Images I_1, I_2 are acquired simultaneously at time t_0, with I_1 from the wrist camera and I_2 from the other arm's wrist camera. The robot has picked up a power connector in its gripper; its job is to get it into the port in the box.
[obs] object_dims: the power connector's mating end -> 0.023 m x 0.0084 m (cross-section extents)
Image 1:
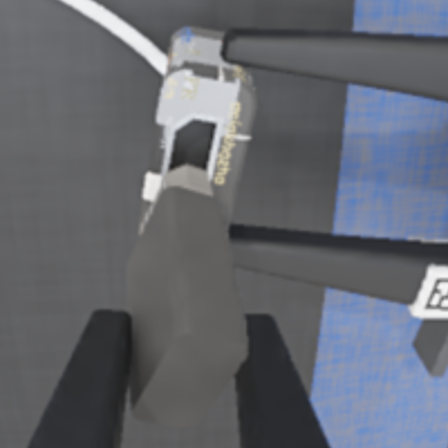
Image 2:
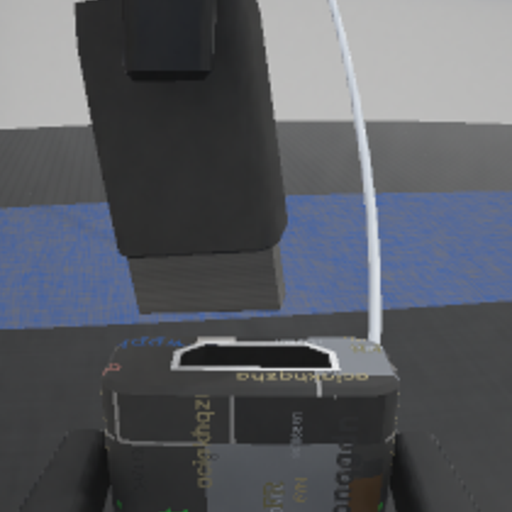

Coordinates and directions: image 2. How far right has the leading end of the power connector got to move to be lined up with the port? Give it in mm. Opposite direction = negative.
6
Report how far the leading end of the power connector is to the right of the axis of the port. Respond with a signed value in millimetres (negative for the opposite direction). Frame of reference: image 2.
-6
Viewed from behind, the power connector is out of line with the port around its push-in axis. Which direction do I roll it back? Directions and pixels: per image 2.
Counterclockwise
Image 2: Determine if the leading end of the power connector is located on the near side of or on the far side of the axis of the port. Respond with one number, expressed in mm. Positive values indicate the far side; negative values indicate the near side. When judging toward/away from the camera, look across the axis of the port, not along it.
3
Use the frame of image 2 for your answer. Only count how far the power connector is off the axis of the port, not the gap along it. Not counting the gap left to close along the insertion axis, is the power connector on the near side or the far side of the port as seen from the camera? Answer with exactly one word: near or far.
far
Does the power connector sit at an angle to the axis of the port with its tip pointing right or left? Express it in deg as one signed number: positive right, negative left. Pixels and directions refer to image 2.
9
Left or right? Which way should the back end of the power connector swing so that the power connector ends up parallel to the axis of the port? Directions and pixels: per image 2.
right
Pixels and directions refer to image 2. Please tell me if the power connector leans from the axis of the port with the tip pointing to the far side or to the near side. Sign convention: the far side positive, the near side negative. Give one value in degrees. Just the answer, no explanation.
6
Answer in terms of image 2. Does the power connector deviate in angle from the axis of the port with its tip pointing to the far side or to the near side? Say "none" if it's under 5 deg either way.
far side
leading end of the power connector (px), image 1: [169, 206]
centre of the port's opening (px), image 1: [188, 167]
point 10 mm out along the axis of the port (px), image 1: [187, 185]
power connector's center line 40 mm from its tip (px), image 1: [183, 343]
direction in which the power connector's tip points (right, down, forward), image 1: [-0.12, -0.56, 0.82]
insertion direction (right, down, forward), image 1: [-0.04, -0.42, 0.91]
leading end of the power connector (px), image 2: [214, 300]
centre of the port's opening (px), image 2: [255, 355]
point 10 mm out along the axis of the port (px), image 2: [255, 296]
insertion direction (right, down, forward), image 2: [-0.02, 0.96, 0.28]
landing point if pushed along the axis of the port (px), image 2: [215, 348]
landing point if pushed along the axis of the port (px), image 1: [171, 190]
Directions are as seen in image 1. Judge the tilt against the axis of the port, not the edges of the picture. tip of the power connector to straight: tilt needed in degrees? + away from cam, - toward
+9°
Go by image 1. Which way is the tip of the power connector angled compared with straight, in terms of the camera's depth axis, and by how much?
Toward the camera, 9°
